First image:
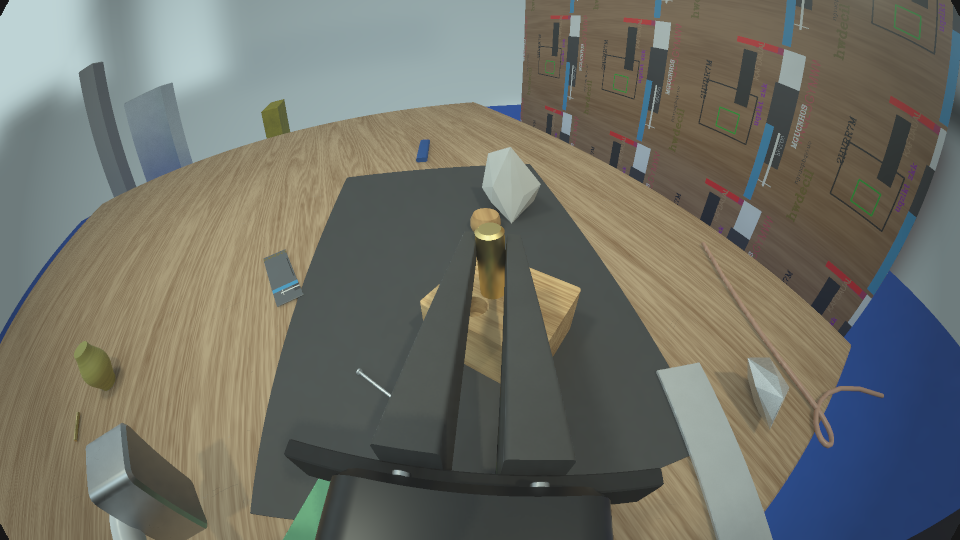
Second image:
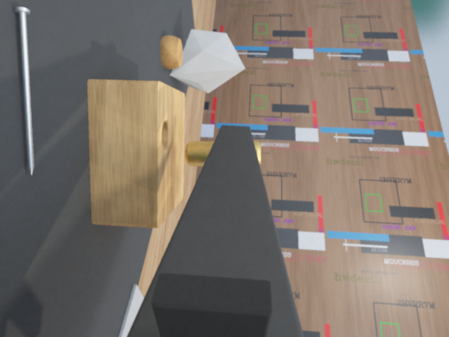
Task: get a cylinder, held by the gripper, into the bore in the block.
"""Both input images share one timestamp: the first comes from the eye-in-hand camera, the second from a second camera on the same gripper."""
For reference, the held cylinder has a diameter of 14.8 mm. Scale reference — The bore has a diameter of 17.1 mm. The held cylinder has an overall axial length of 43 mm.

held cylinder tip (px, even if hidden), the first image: [493, 292]
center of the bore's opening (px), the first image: [473, 305]
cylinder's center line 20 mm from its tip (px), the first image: [491, 265]
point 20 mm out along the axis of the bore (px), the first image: [473, 279]
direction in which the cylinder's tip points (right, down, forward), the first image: [0.07, 0.76, 0.65]
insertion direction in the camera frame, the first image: [-0.01, 0.78, 0.63]
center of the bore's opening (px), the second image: [166, 136]
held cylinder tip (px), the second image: [187, 153]
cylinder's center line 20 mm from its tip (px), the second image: [221, 153]
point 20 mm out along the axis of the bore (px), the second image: [200, 137]
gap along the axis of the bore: 11.7 mm
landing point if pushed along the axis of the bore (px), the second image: [168, 152]
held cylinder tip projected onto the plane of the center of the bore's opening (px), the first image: [492, 306]
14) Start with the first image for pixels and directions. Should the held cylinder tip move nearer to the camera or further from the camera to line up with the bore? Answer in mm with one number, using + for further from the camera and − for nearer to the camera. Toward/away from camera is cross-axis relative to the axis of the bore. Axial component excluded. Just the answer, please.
+0.8
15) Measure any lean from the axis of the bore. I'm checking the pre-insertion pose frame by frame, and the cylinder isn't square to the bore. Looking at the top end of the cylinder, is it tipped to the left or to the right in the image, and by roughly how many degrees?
To the left, about 5°
